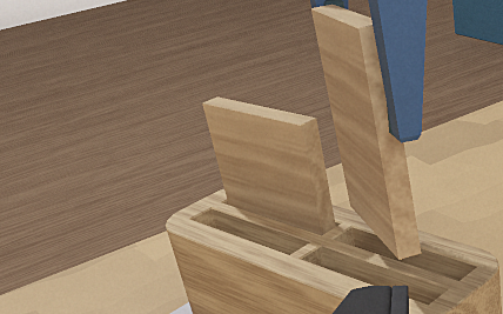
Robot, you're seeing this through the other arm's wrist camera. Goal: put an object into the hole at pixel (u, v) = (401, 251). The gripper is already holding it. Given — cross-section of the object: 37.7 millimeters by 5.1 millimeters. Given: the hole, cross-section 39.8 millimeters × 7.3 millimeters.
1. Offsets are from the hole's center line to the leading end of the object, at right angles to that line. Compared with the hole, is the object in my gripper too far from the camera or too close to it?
It's too close to the camera.
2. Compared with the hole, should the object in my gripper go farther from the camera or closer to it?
It should go farther from the camera.
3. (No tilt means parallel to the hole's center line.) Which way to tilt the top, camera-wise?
Toward the camera.
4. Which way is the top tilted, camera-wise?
Away from the camera.
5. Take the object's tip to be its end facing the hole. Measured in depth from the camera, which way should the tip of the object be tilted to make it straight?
Away from the camera
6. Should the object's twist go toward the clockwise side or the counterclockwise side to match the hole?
counterclockwise
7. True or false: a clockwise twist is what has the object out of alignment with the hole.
True
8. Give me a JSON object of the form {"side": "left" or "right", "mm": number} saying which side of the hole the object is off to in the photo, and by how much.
{"side": "left", "mm": 3.7}
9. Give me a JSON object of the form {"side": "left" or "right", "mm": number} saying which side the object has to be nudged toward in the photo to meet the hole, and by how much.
{"side": "right", "mm": 3.7}
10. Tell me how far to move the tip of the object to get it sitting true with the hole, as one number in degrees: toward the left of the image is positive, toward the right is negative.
1.9°
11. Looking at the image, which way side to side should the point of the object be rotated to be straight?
Left
